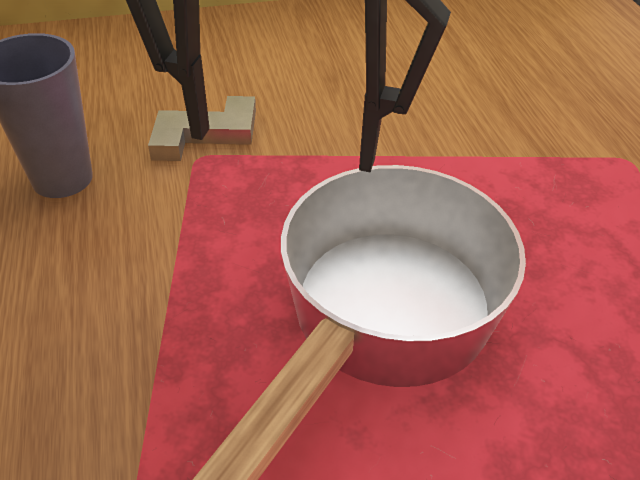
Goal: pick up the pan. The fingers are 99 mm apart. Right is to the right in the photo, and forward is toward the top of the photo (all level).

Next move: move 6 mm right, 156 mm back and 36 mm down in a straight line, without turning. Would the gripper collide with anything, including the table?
No.
